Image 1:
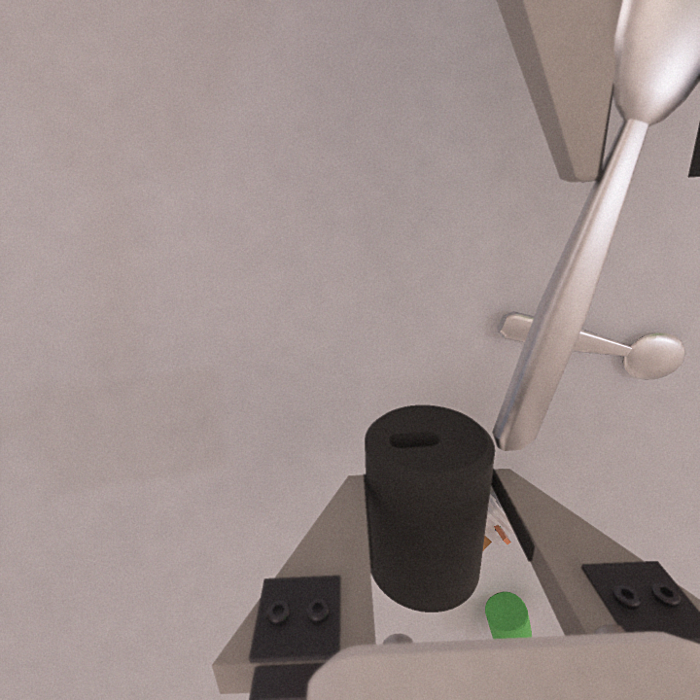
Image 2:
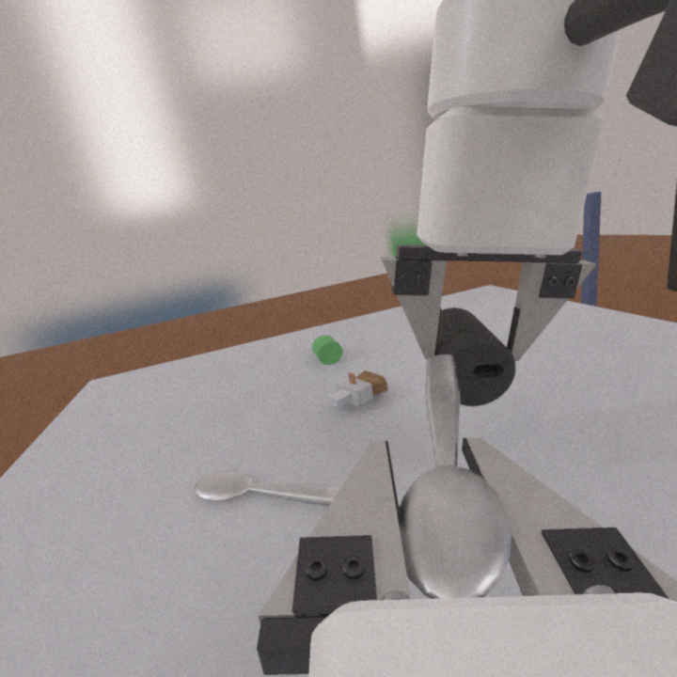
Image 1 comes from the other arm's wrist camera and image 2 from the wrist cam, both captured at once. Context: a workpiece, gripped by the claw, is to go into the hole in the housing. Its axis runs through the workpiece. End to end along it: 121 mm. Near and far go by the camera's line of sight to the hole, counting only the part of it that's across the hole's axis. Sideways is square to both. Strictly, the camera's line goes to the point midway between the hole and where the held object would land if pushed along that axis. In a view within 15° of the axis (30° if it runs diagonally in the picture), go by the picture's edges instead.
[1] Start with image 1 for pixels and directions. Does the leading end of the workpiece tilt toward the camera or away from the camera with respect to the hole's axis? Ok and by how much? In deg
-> Toward, 4°
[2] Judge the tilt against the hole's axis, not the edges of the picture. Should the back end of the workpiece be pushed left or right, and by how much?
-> Left, 11°
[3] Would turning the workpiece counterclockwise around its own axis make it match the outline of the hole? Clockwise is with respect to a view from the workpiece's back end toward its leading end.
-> No
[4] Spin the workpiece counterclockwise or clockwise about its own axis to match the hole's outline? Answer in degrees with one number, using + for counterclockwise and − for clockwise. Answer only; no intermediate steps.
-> -14
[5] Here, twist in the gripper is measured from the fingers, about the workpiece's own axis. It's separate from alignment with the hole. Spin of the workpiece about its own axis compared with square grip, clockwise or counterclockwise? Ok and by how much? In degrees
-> Counterclockwise, 12°
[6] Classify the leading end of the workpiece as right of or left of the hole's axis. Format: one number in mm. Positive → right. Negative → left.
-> +26
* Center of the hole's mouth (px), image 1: [414, 439]
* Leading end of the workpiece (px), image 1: [509, 446]
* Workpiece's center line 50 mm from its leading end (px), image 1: [578, 269]
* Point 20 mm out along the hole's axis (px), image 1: [415, 379]
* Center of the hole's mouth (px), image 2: [488, 371]
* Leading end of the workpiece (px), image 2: [440, 358]
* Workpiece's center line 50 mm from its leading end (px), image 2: [443, 413]
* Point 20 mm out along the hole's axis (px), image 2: [504, 391]
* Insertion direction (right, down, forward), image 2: [0.01, -0.37, 0.93]
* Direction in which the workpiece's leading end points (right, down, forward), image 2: [0.22, -0.36, 0.91]
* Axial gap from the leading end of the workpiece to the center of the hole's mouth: 2 mm
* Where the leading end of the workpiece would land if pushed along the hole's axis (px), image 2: [439, 356]
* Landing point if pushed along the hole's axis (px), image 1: [508, 451]
